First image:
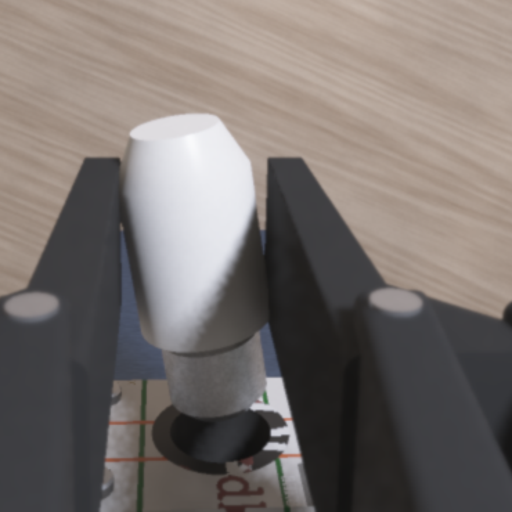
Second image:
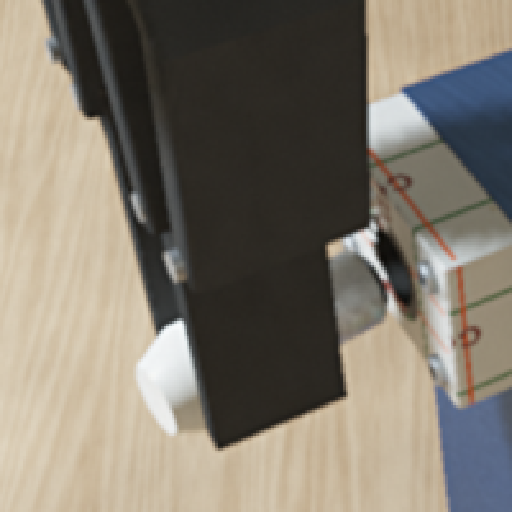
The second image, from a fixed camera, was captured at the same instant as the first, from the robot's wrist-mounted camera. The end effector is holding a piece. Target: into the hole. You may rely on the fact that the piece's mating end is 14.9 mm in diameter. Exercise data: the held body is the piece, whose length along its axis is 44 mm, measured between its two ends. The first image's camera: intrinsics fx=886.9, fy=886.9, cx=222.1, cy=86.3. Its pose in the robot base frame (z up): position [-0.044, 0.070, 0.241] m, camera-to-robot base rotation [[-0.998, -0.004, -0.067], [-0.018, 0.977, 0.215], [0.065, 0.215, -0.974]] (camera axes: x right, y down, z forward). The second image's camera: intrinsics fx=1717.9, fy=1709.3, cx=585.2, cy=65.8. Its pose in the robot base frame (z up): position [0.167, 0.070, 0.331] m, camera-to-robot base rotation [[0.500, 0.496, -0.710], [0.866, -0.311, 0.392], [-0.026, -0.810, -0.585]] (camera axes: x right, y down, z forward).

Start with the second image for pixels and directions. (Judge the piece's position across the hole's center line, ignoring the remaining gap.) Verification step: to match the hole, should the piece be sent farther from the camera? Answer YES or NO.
NO
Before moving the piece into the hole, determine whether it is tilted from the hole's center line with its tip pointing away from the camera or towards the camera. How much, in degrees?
6.4° away
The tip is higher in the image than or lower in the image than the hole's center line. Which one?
Lower
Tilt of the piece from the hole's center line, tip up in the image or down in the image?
Up
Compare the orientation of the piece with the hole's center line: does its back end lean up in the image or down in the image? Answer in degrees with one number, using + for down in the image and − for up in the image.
7.1
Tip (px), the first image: (220, 401)
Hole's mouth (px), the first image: (220, 431)
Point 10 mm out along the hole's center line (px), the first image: (221, 371)
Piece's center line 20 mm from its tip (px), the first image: (200, 280)
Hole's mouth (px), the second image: (393, 267)
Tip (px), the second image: (372, 280)
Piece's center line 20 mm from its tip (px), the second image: (277, 333)
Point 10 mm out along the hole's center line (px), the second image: (342, 287)
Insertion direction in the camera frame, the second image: [0.87, -0.31, 0.39]
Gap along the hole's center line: 4 mm
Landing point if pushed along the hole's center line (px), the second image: (393, 272)
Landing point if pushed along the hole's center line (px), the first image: (220, 426)
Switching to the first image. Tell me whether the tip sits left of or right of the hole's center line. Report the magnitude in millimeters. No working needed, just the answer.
0 mm
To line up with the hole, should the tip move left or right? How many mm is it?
0 mm
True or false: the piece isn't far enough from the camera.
False
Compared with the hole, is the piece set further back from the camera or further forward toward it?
Further back
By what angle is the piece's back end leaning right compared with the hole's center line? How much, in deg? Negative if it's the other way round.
-9.6
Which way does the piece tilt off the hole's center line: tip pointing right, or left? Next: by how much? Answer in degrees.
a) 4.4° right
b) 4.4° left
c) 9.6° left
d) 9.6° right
d
